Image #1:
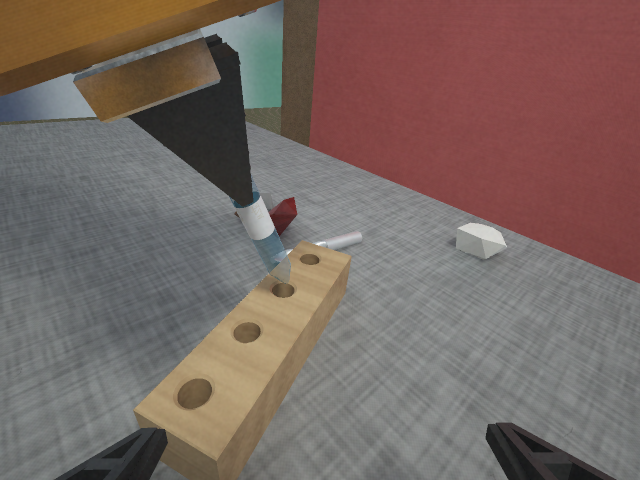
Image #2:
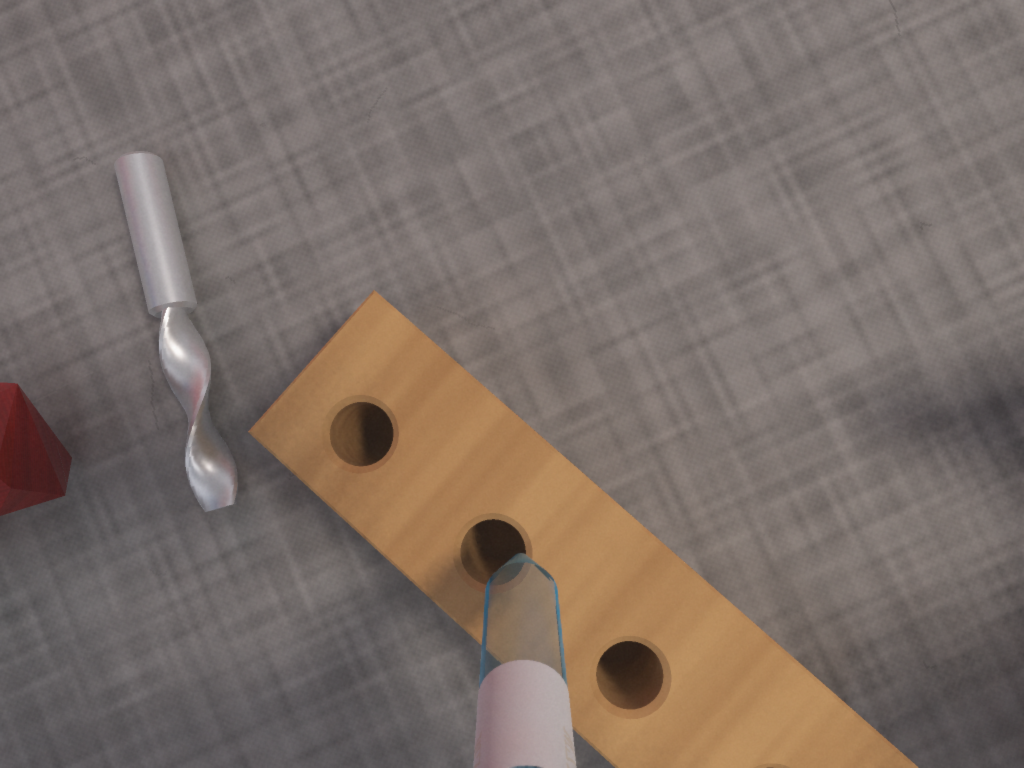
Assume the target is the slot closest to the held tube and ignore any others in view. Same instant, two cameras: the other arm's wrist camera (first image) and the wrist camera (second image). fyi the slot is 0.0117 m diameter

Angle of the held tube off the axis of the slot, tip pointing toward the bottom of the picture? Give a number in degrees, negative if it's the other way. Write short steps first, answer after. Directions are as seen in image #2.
Tip at (520, 560)
30 mm back along its center line: (523, 682)
If it were straight, that would be at (513, 599)
The difference has a component of 87.6 px toward the bottom of the picture
At about 8.09 px/mm, that's 87.6 / 8.09 = 10.8 mm
Its tail end leans asin(10.8 / 30) = 21° that way, so its tip points toward the top of the picture
So: -21
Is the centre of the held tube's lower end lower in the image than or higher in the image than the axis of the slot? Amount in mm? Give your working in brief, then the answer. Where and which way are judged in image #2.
Tip at (520, 560), slot at (492, 553)
Gap along the axis ≈ 8.8 mm
Pushed straight in, it lands at (522, 552)
Its miss has a component of 1.0 px toward the top of the picture
Scale that way ≈ 5.73 px/mm
Offset = 1.0 / 5.73 = 0.2 mm
So: 0.2 mm higher
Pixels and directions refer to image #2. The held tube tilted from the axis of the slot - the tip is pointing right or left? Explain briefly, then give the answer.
Tip at (520, 560)
30 mm back along its center line: (523, 682)
If it were straight, that would be at (513, 599)
The difference has a component of 9.1 px right
At about 7.92 px/mm, that's 9.1 / 7.92 = 1.1 mm
Its tail end leans asin(1.1 / 30) = 2° that way, so its tip points left
So: Left
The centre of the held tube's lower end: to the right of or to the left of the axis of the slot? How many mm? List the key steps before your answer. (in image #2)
Tip at (520, 560), slot at (492, 553)
Gap along the axis ≈ 8.8 mm
Pushed straight in, it lands at (522, 552)
Its miss has a component of 29.7 px right
Scale that way ≈ 5.65 px/mm
Offset = 29.7 / 5.65 = 5.3 mm
So: 5.3 mm right
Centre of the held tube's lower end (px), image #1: (286, 281)
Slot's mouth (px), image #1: (283, 288)
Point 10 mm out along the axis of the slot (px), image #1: (283, 273)
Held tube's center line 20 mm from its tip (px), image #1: (272, 252)
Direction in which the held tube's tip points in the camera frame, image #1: [0.25, 0.74, 0.63]
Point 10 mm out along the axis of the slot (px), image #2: (488, 562)
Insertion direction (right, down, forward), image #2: [0.04, 0.07, 1.00]
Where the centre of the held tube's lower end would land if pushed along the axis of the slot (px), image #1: (285, 295)
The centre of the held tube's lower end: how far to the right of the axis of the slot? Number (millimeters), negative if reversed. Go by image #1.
+1.4
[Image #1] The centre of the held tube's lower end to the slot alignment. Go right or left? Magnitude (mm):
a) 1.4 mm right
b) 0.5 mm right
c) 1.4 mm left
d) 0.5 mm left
c
